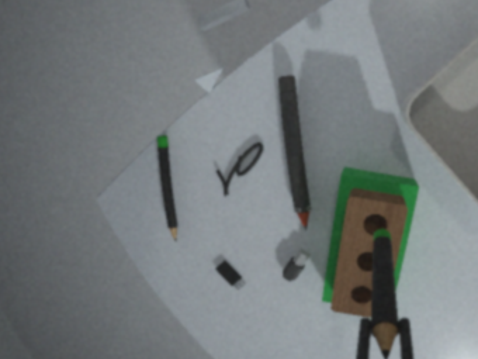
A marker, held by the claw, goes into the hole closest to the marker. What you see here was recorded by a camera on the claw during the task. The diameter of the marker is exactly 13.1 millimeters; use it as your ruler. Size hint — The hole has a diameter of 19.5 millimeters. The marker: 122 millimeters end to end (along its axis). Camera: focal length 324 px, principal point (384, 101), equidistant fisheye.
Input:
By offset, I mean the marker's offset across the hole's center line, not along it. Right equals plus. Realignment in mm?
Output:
-5 mm
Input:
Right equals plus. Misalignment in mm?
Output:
5 mm
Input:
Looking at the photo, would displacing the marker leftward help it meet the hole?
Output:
Yes
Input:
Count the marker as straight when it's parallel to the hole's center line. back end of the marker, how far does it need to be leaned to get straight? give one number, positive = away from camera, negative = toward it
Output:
-3°
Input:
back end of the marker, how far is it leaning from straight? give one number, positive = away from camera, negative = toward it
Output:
+3°
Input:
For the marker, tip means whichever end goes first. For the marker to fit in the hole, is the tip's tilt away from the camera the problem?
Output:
No
